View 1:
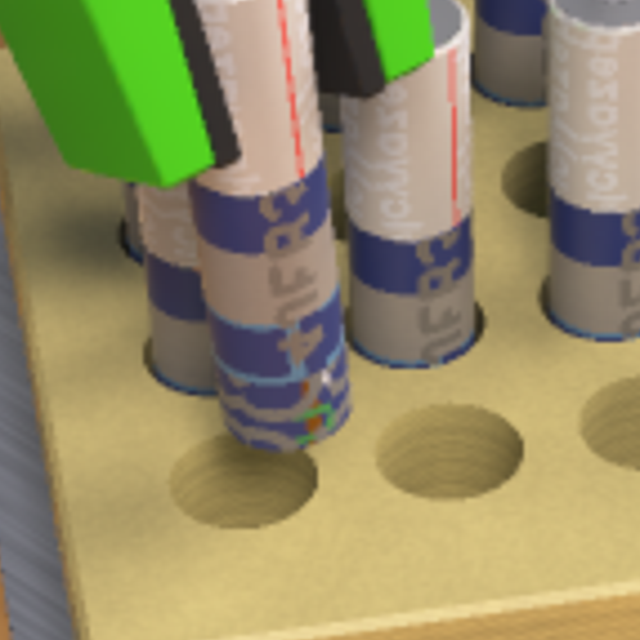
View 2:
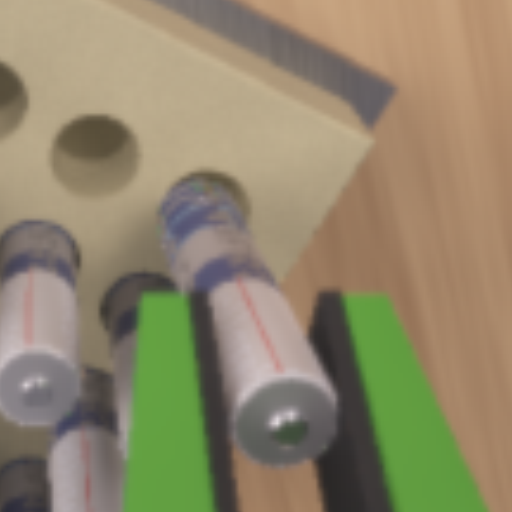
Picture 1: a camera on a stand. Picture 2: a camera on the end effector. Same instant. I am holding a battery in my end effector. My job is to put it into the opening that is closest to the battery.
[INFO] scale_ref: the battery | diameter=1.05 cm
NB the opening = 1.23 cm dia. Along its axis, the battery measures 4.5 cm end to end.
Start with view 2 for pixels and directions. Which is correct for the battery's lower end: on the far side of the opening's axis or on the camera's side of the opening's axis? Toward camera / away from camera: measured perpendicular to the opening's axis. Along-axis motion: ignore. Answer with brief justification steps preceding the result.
View 2: tip at (195, 216), opening at (205, 212)
View 1: tip at (287, 410), opening at (243, 479)
Let g be the gap along the axis, d the offset away from view 2's camera, and s the offset to the right in view 2
s ≈ -1.4 mm
In view 2 it looks 0.2 mm out along the axis: 0.45 g + 0.89 d + 0.01 s = 0.2
In view 1 it looks 5.3 mm out along the axis: 0.76 g + 0.41 d - 0.51 s = 5.3
Solving: g = 8.1 mm, d = -3.9 mm
Answer: Camera's side

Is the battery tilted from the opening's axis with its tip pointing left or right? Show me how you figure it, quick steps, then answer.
Tip at (195, 216)
30 mm back along its center line: (250, 342)
If it were straight, that would be at (233, 342)
The difference has a component of 16.9 px right
At about 9.65 px/mm, that's 16.9 / 9.65 = 1.8 mm
Its tail end leans asin(1.8 / 30) = 3° that way, so its tip points left
Answer: Left

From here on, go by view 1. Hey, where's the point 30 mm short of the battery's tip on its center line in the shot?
(247, 110)

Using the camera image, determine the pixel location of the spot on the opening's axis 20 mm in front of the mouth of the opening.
(228, 286)

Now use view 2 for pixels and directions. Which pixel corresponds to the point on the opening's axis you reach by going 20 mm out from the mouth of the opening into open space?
(228, 284)

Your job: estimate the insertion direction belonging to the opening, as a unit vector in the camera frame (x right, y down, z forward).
[0.00, -0.32, 0.95]

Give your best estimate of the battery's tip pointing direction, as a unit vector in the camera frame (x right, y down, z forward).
[-0.06, -0.32, 0.94]

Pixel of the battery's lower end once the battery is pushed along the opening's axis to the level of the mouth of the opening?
(187, 189)

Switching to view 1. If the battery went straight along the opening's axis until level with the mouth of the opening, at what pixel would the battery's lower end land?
(292, 486)

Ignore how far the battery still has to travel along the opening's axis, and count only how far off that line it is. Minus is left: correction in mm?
-3.9 mm

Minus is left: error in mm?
3.9 mm

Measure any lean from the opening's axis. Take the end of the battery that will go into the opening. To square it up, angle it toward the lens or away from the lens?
Toward the lens

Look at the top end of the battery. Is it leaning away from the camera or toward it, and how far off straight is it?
Toward the camera, 2 degrees
